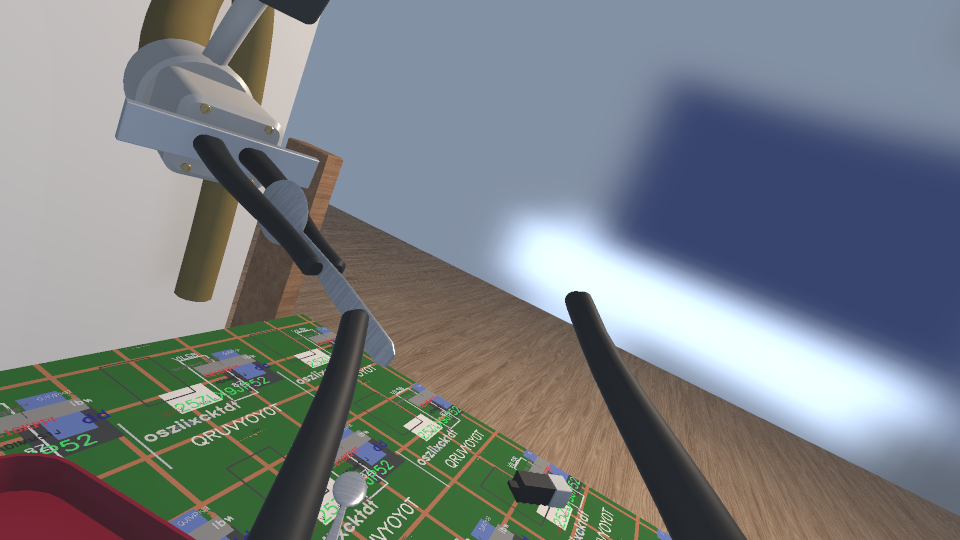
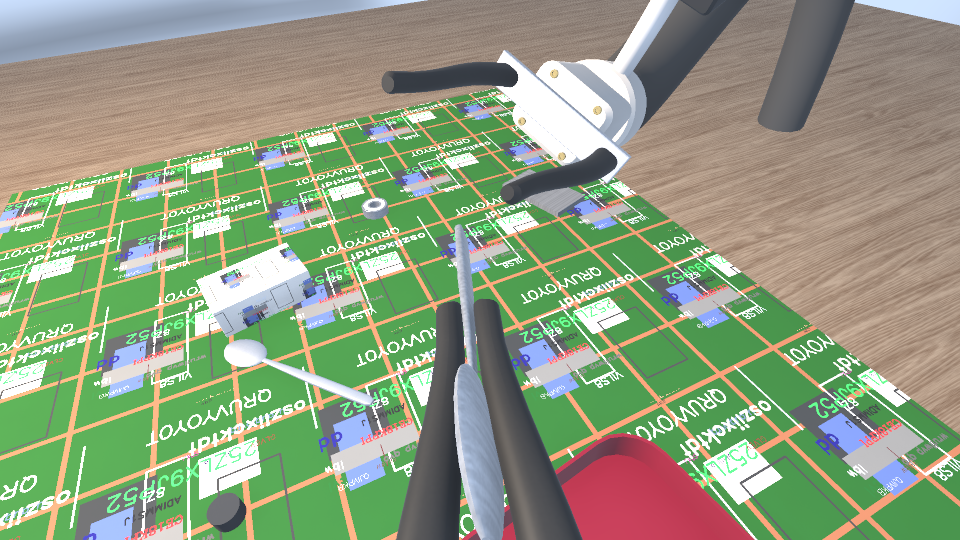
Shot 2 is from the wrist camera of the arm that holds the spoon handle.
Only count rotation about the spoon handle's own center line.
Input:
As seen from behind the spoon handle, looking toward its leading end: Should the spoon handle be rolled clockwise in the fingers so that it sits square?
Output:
Yes
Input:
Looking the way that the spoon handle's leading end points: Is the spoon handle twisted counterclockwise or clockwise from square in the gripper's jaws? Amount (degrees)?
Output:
15.3 degrees counterclockwise
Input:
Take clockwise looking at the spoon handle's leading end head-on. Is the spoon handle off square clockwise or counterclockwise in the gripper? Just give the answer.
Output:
Clockwise
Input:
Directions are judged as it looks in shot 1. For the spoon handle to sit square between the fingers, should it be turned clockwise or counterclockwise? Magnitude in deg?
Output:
15.3 degrees counterclockwise
